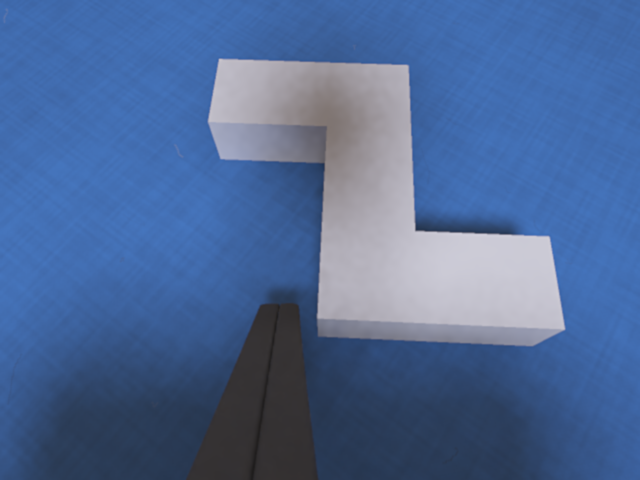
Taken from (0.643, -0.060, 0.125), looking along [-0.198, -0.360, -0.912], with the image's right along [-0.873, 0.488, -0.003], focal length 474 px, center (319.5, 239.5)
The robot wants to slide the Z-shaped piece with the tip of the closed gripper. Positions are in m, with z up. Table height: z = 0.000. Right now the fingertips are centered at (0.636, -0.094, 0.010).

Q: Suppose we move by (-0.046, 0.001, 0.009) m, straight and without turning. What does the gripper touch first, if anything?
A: The Z-shaped piece

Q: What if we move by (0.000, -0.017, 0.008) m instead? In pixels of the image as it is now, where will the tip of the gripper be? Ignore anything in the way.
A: (246, 244)

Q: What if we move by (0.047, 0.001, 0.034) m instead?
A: (17, 391)
